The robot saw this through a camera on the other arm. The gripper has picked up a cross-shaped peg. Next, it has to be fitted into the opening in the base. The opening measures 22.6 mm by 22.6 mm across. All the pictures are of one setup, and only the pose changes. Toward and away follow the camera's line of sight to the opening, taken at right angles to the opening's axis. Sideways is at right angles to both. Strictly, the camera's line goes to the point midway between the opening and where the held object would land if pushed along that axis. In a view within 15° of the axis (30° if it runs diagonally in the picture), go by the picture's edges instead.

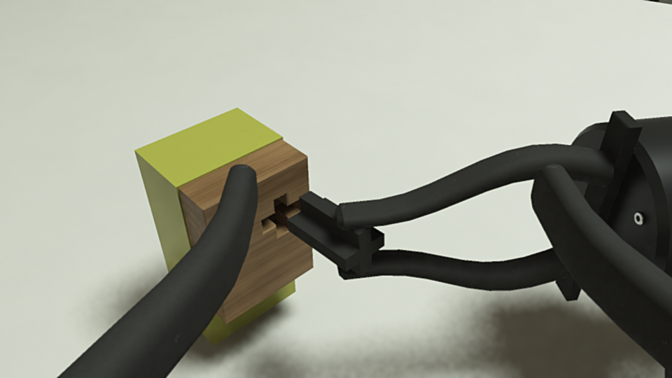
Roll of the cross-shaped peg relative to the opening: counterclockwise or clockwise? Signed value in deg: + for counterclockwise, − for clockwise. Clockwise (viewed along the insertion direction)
0.0
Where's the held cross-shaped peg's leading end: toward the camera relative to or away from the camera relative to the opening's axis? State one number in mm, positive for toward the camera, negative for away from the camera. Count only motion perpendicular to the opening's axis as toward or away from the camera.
10.5
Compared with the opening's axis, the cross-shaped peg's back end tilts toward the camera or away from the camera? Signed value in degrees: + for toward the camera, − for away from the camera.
3.7
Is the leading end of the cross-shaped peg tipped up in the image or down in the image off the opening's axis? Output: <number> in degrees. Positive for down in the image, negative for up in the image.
2.4
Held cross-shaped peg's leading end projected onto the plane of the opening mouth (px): [280, 194]
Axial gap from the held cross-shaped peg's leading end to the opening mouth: 18.6 mm

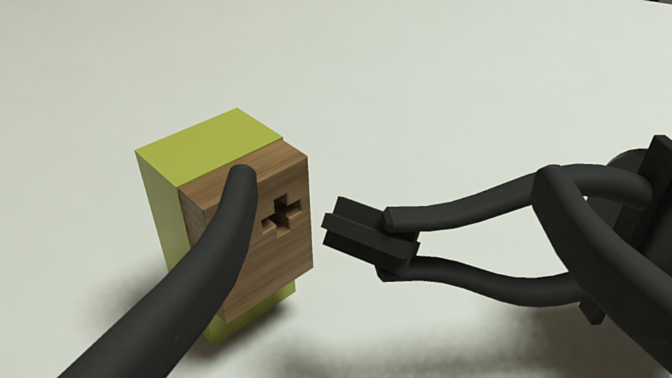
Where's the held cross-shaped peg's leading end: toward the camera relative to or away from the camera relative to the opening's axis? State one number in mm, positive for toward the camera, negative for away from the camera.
8.8
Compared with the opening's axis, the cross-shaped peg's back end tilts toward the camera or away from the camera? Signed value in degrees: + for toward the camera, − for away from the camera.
-11.9
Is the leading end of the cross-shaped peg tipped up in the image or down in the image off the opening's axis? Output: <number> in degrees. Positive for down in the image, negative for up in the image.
14.3
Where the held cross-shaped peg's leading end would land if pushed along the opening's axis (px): [288, 188]
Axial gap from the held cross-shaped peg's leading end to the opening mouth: 30.6 mm

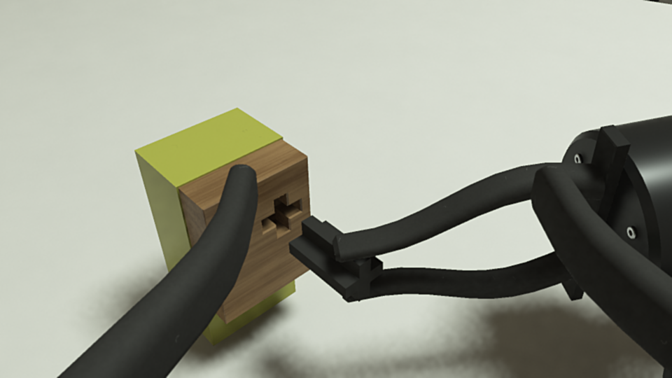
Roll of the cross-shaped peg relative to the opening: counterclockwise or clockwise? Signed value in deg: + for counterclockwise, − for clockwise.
0.0
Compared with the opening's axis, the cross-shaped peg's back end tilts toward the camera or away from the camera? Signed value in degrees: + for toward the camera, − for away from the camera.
0.0
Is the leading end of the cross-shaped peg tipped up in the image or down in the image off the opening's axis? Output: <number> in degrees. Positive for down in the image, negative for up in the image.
0.1
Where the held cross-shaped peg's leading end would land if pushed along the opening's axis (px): [282, 216]
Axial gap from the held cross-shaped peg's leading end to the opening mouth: 18.8 mm
